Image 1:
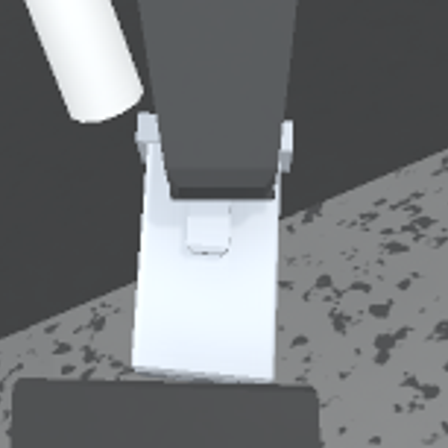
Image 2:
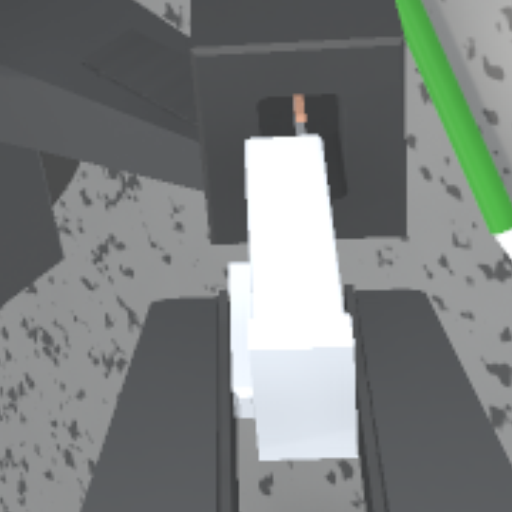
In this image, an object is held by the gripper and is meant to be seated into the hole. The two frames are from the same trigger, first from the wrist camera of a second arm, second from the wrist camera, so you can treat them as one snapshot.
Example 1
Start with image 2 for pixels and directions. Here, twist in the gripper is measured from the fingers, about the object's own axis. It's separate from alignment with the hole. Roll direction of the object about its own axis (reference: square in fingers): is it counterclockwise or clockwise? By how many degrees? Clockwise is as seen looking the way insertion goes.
0 degrees

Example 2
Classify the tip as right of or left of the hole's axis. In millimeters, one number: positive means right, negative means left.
-1.4

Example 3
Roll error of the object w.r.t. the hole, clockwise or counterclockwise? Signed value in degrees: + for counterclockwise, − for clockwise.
0

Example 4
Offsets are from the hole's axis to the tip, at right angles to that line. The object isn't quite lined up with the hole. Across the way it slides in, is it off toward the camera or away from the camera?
away

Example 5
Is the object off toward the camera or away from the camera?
away from the camera

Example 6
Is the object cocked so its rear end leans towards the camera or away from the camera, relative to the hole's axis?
away
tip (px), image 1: (202, 380)
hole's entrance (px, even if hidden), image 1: (169, 388)
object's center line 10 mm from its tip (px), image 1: (210, 226)
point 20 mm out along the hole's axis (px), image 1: (168, 98)
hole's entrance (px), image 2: (302, 149)
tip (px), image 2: (285, 179)
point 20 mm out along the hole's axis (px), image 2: (329, 407)
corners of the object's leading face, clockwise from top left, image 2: (243, 135), (321, 131), (325, 220), (251, 224)
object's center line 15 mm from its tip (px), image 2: (302, 375)
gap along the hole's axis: 0.5 mm
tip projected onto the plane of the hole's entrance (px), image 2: (285, 174)
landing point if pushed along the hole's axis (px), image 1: (202, 387)
